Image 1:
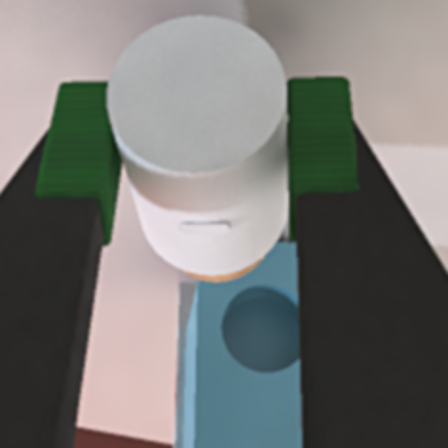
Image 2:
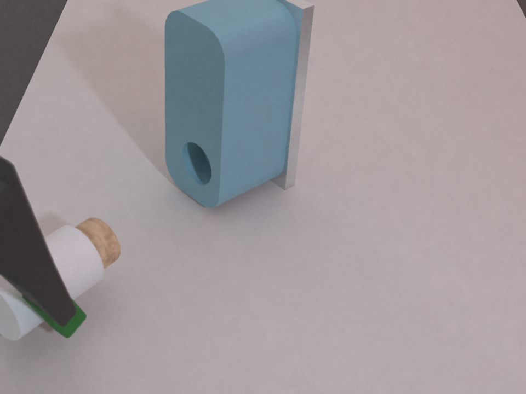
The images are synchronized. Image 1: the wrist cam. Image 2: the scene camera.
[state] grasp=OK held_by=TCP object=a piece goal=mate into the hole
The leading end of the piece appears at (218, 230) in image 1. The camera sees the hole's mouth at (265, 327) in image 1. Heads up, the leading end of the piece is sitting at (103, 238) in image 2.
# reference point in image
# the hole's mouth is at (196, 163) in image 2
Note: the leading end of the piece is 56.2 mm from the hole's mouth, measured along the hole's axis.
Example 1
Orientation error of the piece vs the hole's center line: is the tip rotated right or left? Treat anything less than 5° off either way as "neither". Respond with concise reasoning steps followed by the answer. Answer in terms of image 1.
Tip at (218, 230)
30 mm back along its center line: (206, 151)
If it were straight, that would be at (236, 159)
The difference has a component of 31.9 px left
At about 6.89 px/mm, that's 31.9 / 6.89 = 4.6 mm
Its tail end leans asin(4.6 / 30) = 9° that way, so its tip points right
Answer: Right
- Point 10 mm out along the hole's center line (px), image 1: (272, 314)
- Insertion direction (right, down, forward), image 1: [-0.15, 0.46, 0.88]
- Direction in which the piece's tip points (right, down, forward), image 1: [0.00, 0.50, 0.87]
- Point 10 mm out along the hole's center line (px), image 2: (177, 172)
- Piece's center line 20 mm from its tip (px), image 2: (61, 267)
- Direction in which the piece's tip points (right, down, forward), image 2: [0.63, -0.47, 0.62]
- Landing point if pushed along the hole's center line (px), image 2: (220, 182)
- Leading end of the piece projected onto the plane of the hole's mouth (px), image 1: (194, 322)
